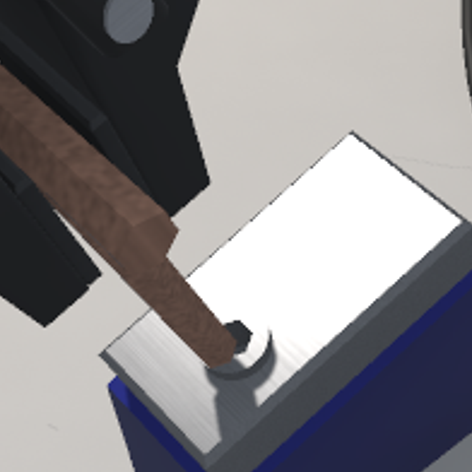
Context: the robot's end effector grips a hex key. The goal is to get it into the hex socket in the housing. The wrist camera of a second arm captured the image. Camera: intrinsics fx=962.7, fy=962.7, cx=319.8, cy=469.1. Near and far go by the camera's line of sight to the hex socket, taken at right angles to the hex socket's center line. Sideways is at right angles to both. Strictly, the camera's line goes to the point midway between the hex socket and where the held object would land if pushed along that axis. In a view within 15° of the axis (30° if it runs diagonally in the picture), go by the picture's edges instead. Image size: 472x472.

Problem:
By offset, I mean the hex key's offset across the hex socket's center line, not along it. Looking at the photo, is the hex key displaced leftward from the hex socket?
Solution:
Yes

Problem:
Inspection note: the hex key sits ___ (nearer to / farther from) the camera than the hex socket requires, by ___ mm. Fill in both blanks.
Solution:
Nearer to, 1.8 mm

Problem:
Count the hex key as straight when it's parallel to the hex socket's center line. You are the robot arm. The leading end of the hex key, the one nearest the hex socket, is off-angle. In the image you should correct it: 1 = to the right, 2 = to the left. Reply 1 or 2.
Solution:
2

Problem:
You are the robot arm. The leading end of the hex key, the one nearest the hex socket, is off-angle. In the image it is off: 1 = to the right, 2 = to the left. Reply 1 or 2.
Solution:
1

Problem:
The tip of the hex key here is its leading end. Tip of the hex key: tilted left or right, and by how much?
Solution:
Right by 5°

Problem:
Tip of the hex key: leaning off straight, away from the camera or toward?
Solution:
Away

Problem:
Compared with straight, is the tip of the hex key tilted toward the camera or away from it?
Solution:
The tip is tilted 4° away from the camera.
